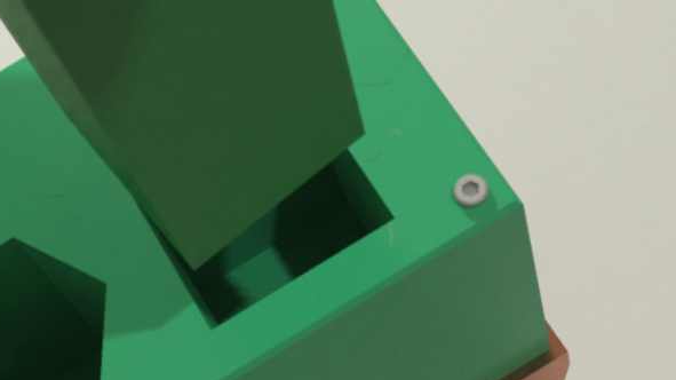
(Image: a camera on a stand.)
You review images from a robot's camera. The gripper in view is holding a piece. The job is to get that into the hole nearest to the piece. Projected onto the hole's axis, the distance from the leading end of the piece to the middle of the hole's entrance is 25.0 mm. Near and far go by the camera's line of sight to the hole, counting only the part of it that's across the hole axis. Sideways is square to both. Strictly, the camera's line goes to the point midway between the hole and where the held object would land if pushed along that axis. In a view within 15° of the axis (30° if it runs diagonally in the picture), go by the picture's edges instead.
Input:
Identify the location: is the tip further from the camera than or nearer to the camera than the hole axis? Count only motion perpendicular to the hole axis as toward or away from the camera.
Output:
nearer
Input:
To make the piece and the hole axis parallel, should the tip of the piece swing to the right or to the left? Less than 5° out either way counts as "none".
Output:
none
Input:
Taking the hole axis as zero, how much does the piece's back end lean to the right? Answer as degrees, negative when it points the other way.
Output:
1
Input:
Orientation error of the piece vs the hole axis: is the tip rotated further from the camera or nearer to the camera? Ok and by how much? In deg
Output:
7° further
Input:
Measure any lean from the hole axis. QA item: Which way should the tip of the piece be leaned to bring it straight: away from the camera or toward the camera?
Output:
The tip should be leaned 7° toward the camera.
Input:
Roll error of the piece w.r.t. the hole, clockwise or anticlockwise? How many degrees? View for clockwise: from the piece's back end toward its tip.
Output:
8° anticlockwise
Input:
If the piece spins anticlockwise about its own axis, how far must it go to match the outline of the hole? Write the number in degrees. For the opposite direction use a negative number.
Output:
-8
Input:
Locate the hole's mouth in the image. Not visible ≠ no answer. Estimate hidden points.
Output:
[252, 194]
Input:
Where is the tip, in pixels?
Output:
[213, 125]
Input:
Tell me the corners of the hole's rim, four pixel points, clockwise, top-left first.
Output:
[117, 172], [292, 66], [395, 218], [211, 330]
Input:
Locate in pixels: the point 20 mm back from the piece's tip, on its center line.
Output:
[185, 64]
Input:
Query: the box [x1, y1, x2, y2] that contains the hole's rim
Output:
[117, 66, 395, 330]
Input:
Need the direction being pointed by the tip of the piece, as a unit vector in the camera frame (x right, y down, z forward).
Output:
[0.13, 0.28, 0.95]
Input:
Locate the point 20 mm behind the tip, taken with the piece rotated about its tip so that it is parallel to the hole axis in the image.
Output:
[174, 50]
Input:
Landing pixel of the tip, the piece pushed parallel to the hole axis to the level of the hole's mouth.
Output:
[255, 203]
